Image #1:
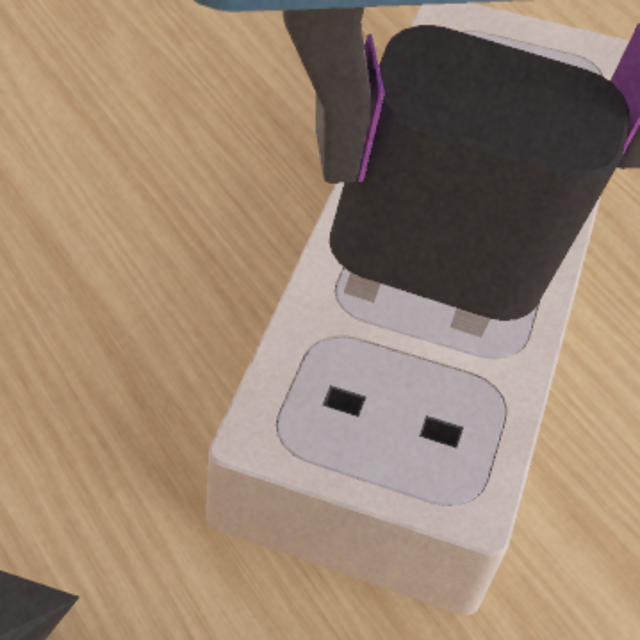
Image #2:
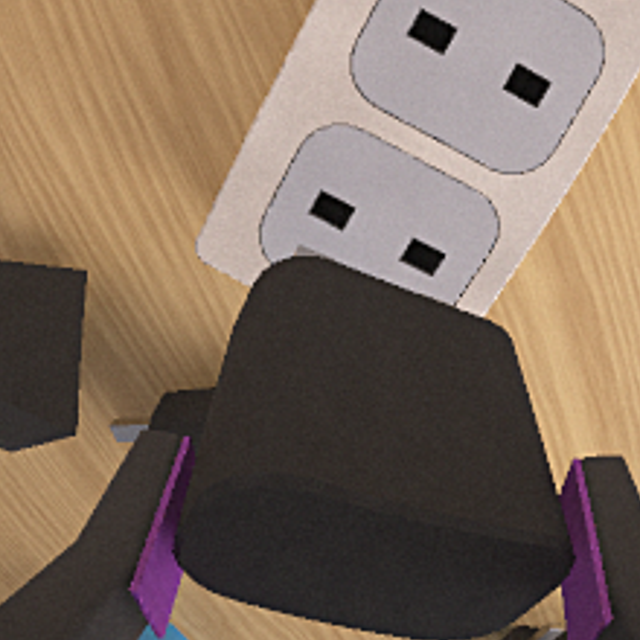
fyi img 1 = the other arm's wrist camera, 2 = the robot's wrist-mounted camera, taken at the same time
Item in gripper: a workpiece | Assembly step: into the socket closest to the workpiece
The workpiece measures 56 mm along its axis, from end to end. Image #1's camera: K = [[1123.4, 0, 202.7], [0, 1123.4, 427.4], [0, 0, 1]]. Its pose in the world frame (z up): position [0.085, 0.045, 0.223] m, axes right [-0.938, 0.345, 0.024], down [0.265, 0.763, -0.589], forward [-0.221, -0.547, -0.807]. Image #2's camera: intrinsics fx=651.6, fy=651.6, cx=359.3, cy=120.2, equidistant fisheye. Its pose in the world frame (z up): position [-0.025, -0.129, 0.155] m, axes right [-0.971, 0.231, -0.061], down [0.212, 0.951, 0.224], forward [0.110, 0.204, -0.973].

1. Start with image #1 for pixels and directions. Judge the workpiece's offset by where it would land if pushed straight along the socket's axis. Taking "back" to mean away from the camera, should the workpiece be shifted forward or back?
forward
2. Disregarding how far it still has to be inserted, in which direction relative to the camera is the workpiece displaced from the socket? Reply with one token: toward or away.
away
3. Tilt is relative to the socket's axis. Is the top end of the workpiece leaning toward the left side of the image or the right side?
Right side
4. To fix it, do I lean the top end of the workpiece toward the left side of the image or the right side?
Left side
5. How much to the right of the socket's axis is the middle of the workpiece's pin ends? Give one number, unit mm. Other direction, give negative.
-1.4
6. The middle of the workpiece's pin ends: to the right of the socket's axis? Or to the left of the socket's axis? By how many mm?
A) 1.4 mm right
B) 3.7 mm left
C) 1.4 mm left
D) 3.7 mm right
C
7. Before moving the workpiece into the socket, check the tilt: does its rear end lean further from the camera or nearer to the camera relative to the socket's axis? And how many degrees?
nearer, 4 degrees
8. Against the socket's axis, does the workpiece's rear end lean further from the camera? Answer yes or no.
no
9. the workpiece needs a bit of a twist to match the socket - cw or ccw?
cw
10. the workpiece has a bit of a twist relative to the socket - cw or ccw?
ccw
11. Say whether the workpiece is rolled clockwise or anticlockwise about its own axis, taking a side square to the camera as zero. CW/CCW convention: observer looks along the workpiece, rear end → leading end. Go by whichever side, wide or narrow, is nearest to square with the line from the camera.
anticlockwise
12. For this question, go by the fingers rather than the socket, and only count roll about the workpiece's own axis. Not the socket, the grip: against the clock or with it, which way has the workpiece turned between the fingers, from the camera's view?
with
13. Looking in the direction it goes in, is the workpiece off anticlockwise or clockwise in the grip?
clockwise
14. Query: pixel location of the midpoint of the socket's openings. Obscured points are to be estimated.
(392, 416)
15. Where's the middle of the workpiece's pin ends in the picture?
(413, 309)
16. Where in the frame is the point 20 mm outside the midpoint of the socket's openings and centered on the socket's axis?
(408, 357)
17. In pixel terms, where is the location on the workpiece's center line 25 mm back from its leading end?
(448, 226)
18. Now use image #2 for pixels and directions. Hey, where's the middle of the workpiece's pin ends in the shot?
(372, 283)
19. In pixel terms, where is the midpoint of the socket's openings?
(377, 234)
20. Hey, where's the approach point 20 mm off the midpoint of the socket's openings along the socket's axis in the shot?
(374, 276)
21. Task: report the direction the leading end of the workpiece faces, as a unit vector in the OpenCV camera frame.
[0.01, -0.33, 0.95]
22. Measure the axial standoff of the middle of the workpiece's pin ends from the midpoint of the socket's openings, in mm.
30.4 mm
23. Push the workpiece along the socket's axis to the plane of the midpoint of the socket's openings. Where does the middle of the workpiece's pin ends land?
(378, 217)
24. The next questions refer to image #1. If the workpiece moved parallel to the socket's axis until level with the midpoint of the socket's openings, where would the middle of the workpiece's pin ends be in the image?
(389, 402)
